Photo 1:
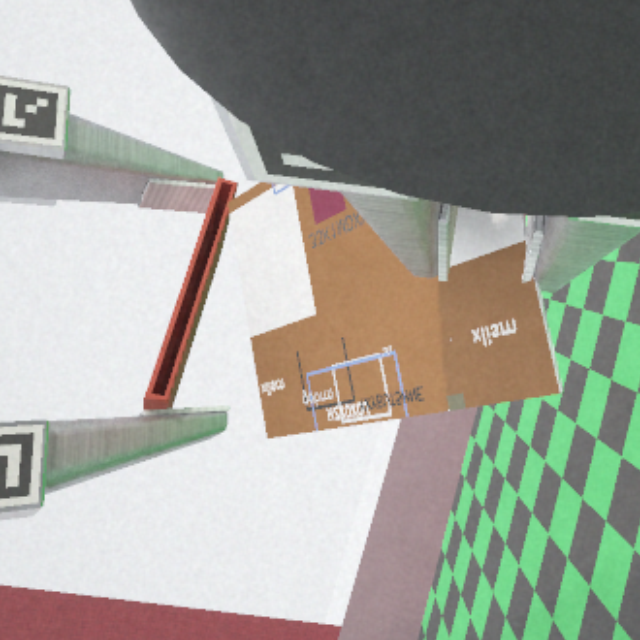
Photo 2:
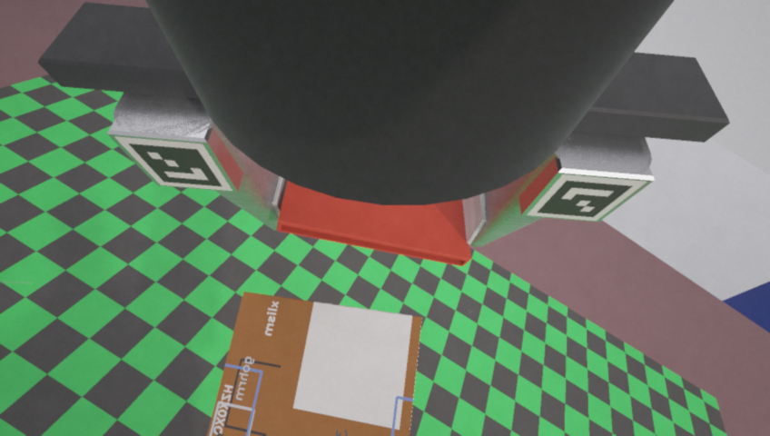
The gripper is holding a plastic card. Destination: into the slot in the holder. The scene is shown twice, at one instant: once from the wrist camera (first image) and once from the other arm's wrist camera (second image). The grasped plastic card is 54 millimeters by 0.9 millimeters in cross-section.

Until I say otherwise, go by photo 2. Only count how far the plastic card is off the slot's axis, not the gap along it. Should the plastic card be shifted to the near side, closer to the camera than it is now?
Yes
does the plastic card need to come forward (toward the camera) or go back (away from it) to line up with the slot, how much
forward, 10.8 mm
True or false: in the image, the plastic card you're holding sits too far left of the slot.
True
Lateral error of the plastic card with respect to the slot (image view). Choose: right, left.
Left
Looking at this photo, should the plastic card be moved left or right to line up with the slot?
It should be moved right.
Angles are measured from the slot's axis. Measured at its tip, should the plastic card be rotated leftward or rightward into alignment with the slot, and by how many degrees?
Leftward, 5°
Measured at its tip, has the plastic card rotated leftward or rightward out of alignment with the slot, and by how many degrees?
Rightward, 5°
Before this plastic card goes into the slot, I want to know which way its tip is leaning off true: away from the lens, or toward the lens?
Toward the lens
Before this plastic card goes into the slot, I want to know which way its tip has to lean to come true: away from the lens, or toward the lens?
Away from the lens
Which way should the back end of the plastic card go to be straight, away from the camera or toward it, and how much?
Toward the camera, 20 degrees.
